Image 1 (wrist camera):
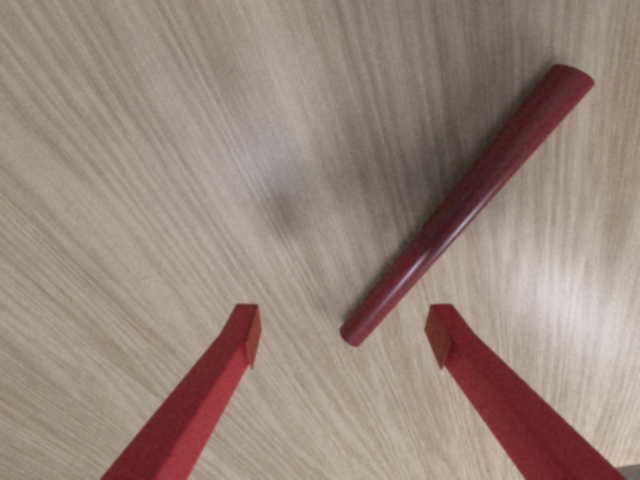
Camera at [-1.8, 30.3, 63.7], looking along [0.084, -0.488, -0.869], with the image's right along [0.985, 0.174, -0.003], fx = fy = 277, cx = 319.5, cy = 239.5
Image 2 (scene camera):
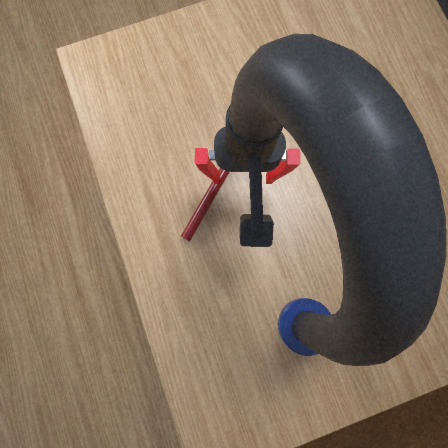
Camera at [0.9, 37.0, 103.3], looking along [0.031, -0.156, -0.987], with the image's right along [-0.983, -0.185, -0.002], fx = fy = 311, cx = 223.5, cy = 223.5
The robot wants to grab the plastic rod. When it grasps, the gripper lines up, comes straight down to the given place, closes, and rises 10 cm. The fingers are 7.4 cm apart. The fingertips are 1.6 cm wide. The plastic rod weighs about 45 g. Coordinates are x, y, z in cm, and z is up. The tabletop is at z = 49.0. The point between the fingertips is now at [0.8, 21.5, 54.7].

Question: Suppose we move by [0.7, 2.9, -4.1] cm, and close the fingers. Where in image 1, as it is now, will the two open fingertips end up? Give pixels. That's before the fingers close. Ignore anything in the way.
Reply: [292, 221] and [433, 221]

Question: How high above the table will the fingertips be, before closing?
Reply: 1.6 cm

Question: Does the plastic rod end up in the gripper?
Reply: No.
